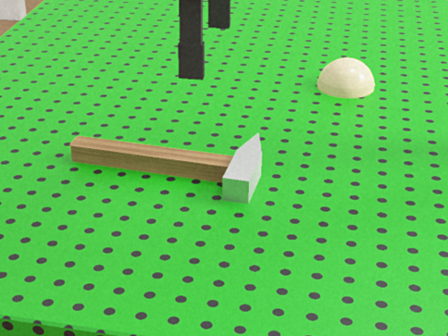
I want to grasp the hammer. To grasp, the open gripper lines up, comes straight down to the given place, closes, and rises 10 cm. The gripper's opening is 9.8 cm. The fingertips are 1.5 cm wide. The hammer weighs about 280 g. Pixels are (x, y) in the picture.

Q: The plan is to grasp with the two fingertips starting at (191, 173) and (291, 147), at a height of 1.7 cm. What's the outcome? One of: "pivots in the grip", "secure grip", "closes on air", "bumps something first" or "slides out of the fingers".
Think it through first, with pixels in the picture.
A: Way in: clear.
The fingers overlap it by 0.5 cm from their tips.
Width at the pads: 3.8 cm
Once gripped, the pads press on it about 5° from head-on.
Weight: about 280 g
Center of mass: (235, 169), 1.2 cm horizontally from the middle of where it's gripped
The pads can hold that.
Answer: secure grip
